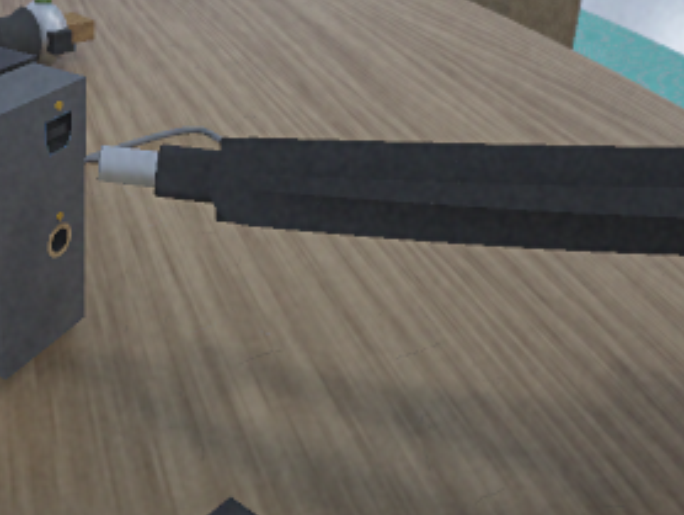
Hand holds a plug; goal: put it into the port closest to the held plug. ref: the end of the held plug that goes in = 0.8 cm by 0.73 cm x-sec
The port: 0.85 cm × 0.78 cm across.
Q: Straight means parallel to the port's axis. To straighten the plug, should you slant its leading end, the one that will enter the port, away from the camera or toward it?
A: away
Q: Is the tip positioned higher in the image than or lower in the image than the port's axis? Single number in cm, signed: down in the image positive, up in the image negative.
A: 0.32
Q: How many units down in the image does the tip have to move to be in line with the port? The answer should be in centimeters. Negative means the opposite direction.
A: -0.32
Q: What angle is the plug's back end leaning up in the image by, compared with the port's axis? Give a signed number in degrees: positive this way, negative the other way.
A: 11
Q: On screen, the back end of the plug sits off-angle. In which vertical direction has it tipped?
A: Up
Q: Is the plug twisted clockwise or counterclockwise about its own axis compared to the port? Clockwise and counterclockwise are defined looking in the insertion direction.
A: clockwise
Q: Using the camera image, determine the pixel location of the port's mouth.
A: [58, 133]
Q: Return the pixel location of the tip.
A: [102, 163]
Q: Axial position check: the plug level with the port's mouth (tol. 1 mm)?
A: no
